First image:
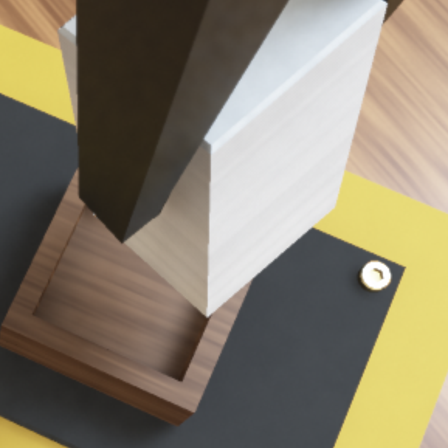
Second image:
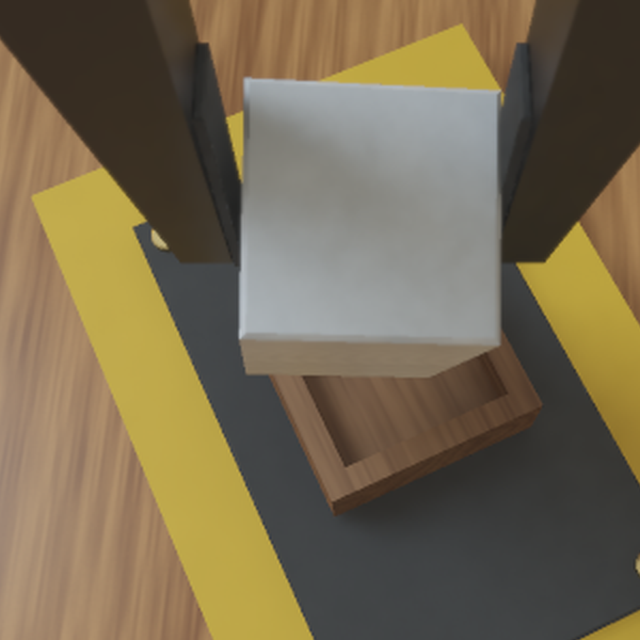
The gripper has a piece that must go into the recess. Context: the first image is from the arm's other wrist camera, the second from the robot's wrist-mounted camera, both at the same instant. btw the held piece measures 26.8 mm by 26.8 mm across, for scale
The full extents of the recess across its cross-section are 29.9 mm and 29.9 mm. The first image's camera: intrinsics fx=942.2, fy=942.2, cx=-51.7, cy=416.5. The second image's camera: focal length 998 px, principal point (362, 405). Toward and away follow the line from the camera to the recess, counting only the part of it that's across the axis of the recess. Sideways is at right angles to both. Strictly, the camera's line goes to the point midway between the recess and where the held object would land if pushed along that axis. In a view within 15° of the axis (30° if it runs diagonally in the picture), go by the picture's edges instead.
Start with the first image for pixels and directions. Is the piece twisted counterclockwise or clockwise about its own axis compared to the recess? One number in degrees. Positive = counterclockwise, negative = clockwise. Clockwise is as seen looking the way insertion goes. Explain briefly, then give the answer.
Across its tip, its midline runs from (151, 263) to (268, 162)
Matched to the recess, that would run from (179, 279) to (239, 148)
So it's rolled about 25° clockwise
So: -25
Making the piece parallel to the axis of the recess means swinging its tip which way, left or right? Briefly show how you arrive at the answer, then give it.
Tip at (210, 212)
20 mm back along its center line: (211, 141)
If it were straight, that would be at (247, 154)
The difference has a component of 37.7 px left
At about 7.02 px/mm, that's 37.7 / 7.02 = 5.4 mm
Its back end leans asin(5.4 / 20) = 16° that way, so its tip points right
So: Left
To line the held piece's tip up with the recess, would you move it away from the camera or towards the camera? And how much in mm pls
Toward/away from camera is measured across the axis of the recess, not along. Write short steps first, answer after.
The first image: tip at (210, 212), recess at (138, 278)
The second image: tip at (339, 285), recess at (388, 352)
Let g be the gap along the axis, d the offset away from the first image's camera, and s the offset to the right in the first image
s ≈ 4.7 mm
In the first image it looks 14.6 mm out along the axis: 0.39 g + 0.92 d - 0.03 s = 14.6
In the second image it looks 9.4 mm out along the axis: 0.35 g - 0.36 d + 0.87 s = 9.4
Solving: g = 22.0 mm, d = 6.7 mm
So: Towards, 6.7 mm
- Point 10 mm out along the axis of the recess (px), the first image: (149, 258)
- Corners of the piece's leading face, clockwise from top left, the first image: (98, 216), (212, 118), (328, 209), (207, 314)
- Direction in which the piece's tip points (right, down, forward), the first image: [0.24, 0.32, 0.92]
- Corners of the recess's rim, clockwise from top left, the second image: (271, 312), (429, 245), (508, 393), (344, 467)
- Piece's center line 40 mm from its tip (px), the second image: (367, 224)
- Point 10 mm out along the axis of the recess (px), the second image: (390, 330)
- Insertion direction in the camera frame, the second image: [0.00, 0.30, 0.96]
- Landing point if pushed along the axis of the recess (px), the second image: (342, 339)
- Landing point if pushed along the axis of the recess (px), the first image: (178, 262)
